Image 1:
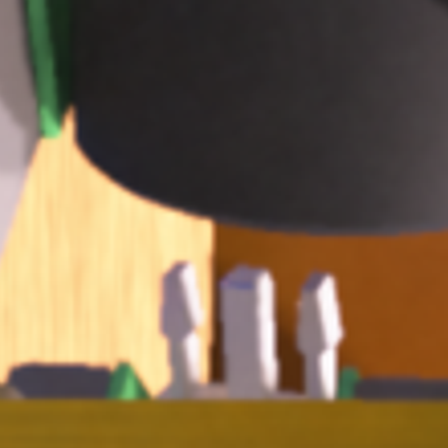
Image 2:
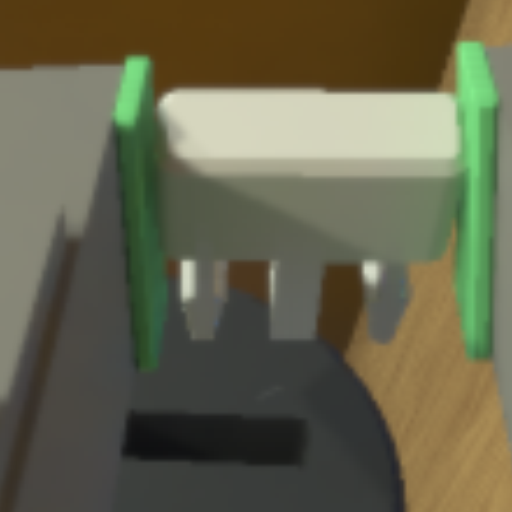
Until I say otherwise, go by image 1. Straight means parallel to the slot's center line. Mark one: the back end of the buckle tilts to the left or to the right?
right
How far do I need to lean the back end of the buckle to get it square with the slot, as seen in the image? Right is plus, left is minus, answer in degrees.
-3°
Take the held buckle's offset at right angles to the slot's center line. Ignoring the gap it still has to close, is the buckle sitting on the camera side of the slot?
No
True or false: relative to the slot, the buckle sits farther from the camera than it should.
True
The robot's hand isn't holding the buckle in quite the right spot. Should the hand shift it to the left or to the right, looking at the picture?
It should shift it to the right.
